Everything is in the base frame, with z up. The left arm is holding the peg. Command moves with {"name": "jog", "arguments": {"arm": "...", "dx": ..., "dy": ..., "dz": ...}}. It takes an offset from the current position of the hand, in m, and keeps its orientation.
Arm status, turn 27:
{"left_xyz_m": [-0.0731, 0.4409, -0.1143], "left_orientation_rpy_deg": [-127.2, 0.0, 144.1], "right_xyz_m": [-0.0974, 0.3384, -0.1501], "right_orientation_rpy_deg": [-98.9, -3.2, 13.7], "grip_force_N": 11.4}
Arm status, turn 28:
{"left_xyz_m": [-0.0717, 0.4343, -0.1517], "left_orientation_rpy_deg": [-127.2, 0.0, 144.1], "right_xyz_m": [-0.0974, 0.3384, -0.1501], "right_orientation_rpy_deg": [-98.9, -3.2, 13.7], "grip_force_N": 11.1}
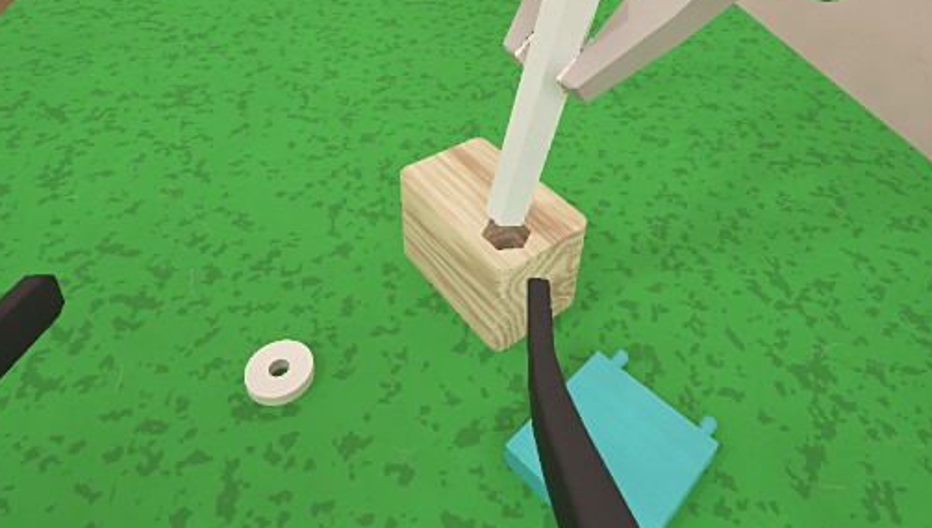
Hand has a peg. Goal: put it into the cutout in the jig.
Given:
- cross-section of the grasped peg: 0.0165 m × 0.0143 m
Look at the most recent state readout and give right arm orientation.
[-98.9, -3.2, 13.7]
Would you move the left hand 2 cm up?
{"name": "jog", "arguments": {"arm": "left", "dx": 0.0000, "dy": 0.0000, "dz": 0.0200}}
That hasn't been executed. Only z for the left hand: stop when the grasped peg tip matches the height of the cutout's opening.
{"name": "jog", "arguments": {"arm": "left", "dx": 0.0000, "dy": 0.0000, "dz": -0.0088}}
